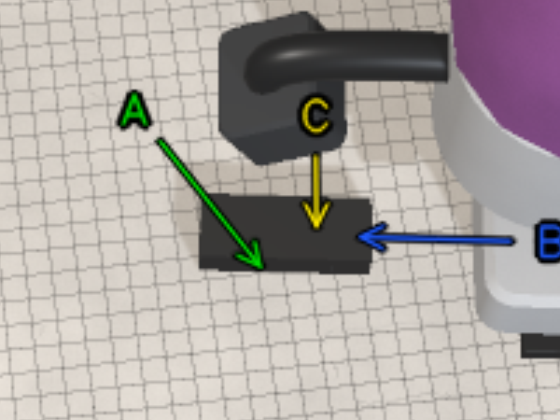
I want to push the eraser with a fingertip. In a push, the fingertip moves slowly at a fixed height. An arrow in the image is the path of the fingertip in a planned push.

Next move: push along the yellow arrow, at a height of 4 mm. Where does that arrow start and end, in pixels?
From (315, 156) to (316, 226)

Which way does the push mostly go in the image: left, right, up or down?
down

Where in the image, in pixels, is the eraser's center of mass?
(285, 234)

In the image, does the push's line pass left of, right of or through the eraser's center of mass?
Right of it

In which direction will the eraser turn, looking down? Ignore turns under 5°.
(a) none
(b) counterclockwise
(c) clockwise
c
